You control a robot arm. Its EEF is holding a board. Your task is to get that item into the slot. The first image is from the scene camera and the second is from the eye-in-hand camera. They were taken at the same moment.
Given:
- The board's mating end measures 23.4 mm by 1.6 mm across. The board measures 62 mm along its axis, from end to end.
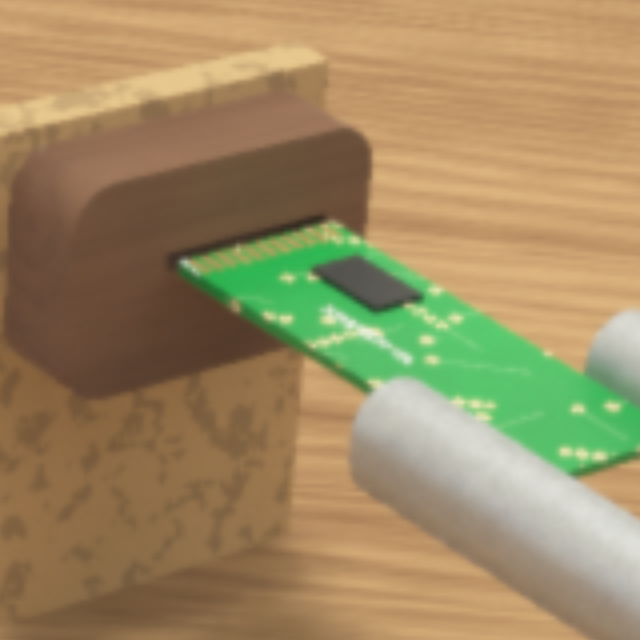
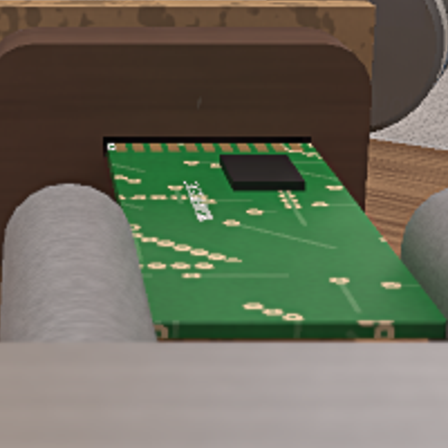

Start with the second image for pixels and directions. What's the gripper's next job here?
It's lined up and straight, so push it straight in.
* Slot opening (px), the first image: (246, 242)
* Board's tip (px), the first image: (255, 247)
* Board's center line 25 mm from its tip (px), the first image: (390, 331)
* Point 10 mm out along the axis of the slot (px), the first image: (299, 275)
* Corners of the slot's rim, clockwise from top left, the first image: (166, 254), (326, 213), (324, 231), (165, 272)
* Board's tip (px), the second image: (208, 149)
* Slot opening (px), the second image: (206, 147)
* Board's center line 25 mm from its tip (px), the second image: (236, 206)
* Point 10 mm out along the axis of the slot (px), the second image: (216, 167)
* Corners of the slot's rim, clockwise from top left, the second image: (102, 137), (311, 137), (310, 157), (102, 157)
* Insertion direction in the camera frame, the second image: [0.00, -0.29, 0.96]
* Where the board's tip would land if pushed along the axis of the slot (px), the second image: (206, 146)
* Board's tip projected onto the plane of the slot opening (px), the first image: (246, 241)
